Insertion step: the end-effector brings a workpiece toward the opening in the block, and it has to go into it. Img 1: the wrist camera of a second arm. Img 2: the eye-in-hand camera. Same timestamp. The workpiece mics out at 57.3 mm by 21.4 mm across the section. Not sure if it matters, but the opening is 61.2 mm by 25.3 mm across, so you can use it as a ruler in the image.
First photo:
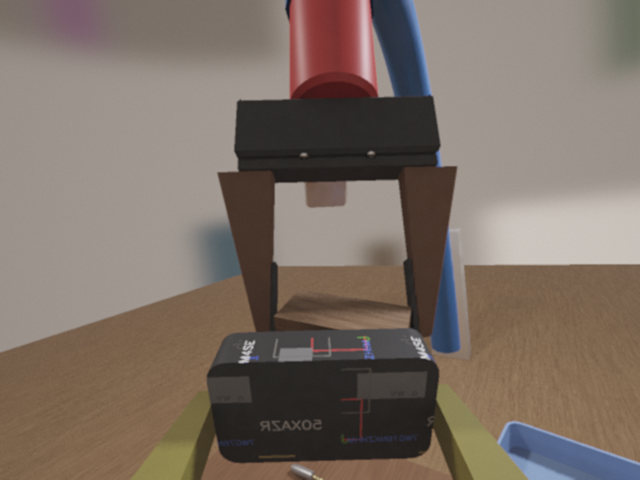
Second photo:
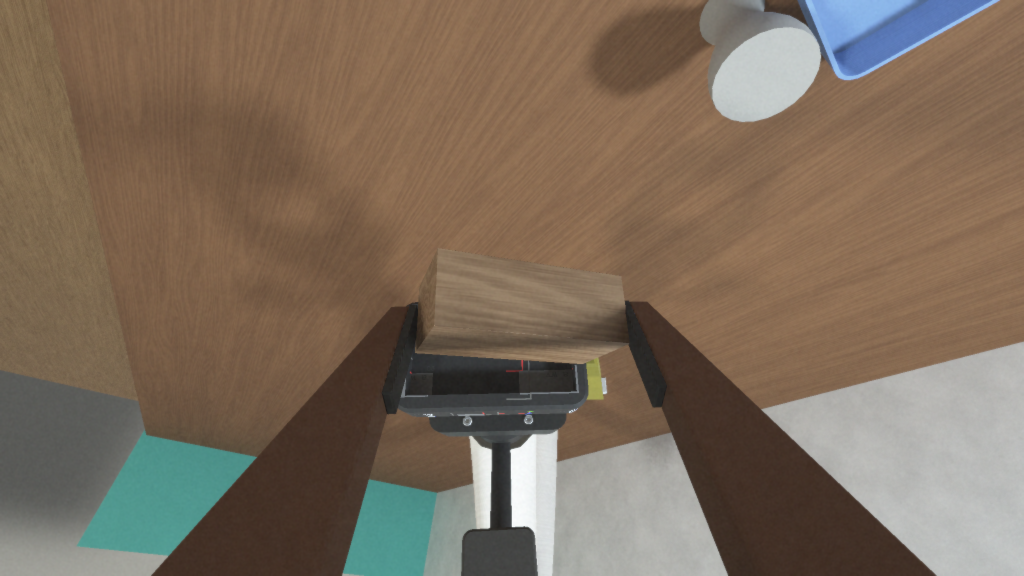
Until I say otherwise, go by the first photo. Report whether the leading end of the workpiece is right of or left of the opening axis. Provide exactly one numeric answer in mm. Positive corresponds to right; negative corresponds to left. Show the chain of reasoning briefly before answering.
Leading end at x=334, y=349, opening at x=323, y=371
Gap along the axis ≈ 19.0 mm
Pushed straight in, it lands at x=337, y=383
Its miss has a component of 13.7 px right
Scale that way ≈ 2.73 px/mm
Offset = 13.7 / 2.73 = 5.0 mm
Answer: 5.0
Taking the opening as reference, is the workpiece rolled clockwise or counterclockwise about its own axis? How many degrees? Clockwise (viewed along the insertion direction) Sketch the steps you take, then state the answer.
Across its leading end, its midline runs from x=275, y=336 to x=403, y=365
Matched to the opening, that would run from x=275, y=336 to x=403, y=365
So it's rolled about 0°
Answer: 0°
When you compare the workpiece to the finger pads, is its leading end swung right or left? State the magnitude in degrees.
21° left
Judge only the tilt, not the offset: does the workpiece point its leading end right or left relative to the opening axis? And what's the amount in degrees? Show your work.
Leading end at x=334, y=349
20 mm back along its center line: x=347, y=324
If it were straight, that would be at x=332, y=322
The difference has a component of 14.8 px right
At about 2.05 px/mm, that's 14.8 / 2.05 = 7.2 mm
Its back end leans asin(7.2 / 20) = 21° that way, so its leading end points left
Answer: 21° left
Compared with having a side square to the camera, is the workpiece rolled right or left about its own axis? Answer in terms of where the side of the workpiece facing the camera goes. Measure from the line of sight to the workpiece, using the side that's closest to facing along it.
Left
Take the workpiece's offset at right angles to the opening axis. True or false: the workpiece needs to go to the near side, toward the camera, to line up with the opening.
True
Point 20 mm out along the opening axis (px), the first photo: x=322, y=336
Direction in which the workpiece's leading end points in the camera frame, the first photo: [-0.35, 0.30, -0.89]
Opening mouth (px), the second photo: x=490, y=358
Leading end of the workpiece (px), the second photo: x=504, y=327
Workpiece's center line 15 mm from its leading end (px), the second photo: x=521, y=312
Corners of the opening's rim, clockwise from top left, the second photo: x=409, y=327, x=571, y=323, x=576, y=391, x=404, y=395
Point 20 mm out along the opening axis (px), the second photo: x=488, y=344
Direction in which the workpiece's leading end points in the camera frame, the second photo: [-0.37, 0.38, 0.85]
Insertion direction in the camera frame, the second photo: [-0.01, 0.39, 0.92]
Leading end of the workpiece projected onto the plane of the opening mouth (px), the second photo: x=504, y=342
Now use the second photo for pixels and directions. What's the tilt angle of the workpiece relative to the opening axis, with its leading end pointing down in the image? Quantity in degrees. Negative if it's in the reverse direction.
1
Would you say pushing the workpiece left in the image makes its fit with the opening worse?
No
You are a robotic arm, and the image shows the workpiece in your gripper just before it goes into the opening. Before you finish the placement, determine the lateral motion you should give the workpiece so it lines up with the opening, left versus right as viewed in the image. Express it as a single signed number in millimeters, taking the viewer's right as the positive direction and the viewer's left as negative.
-5.1 mm
